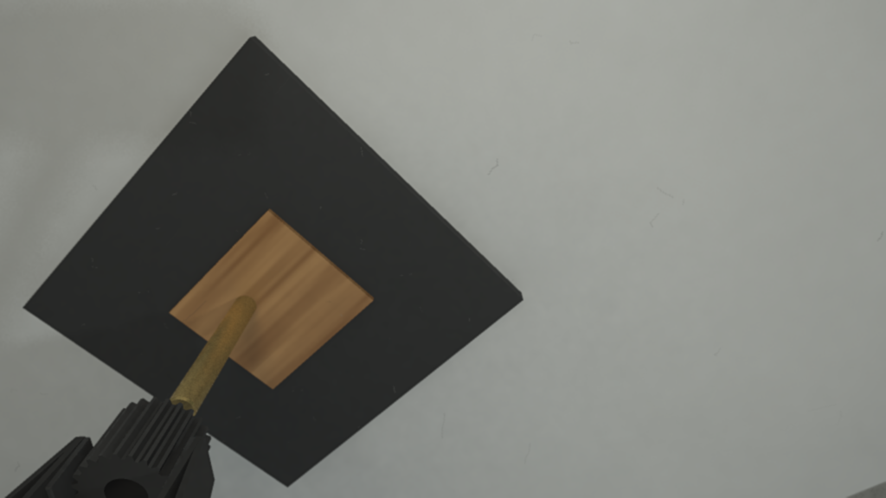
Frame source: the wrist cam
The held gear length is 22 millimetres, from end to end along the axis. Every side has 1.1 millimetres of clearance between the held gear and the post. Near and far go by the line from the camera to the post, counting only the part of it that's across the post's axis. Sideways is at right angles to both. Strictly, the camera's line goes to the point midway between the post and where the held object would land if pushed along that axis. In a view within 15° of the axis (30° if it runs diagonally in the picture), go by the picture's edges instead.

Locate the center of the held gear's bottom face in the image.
(163, 434)
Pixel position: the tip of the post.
(181, 409)
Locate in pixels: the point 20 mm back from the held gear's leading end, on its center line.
(130, 487)
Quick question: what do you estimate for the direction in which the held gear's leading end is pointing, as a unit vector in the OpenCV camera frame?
[0.00, -0.42, 0.91]
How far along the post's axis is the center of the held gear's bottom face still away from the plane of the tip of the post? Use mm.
12 mm
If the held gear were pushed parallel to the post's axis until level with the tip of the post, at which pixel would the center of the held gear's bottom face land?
(180, 407)
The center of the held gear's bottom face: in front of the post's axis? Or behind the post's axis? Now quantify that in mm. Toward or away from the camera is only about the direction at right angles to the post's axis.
In front, 1 mm
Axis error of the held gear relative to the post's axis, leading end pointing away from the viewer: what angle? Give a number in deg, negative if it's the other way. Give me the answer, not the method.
0
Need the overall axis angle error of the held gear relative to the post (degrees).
0°
